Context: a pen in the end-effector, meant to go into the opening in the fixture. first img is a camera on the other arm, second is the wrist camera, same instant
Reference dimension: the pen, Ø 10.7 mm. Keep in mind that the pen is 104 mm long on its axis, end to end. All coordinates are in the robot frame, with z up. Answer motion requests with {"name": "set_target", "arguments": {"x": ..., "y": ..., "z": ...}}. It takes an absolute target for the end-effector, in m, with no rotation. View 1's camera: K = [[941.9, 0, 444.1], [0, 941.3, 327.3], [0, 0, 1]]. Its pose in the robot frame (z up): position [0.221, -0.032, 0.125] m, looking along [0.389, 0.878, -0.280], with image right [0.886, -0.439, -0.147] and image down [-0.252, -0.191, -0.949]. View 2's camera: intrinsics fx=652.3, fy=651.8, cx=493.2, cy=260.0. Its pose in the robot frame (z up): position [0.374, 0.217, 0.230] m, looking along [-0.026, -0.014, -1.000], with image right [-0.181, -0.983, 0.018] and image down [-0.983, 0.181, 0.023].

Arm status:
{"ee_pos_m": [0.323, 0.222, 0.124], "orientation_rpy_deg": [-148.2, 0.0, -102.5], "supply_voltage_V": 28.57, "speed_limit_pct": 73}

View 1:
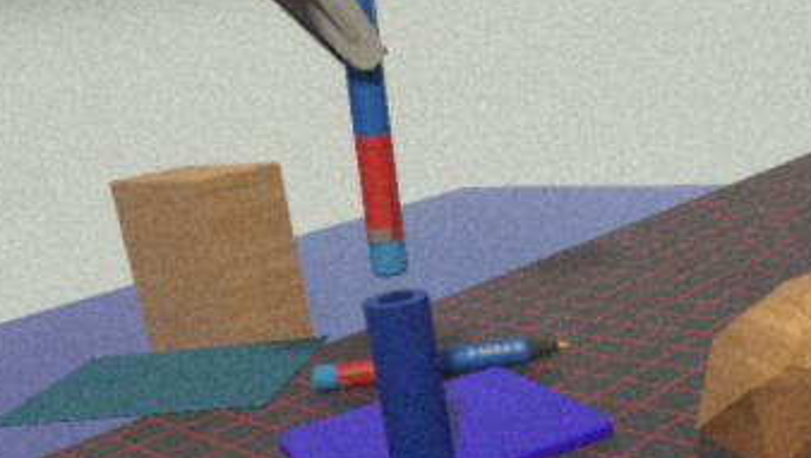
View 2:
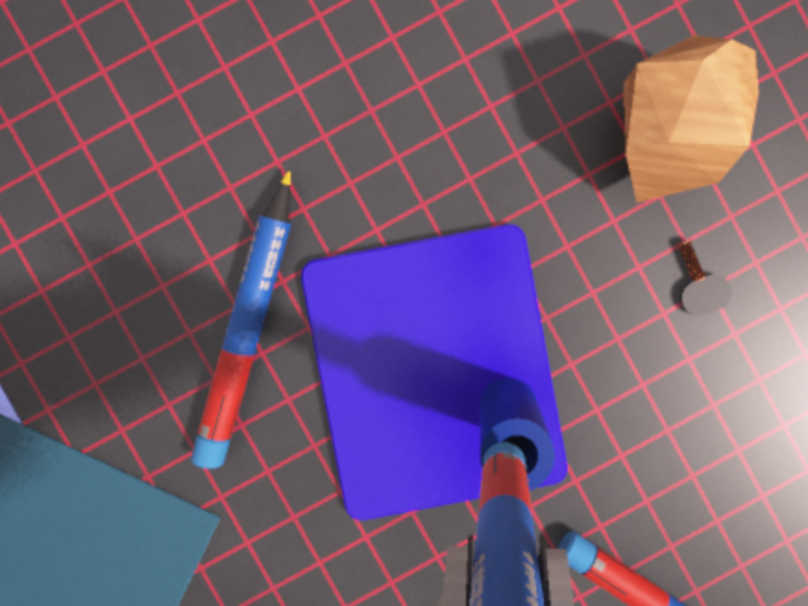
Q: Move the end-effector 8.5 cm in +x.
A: {"name": "set_target", "arguments": {"x": 0.408, "y": 0.222, "z": 0.124}}
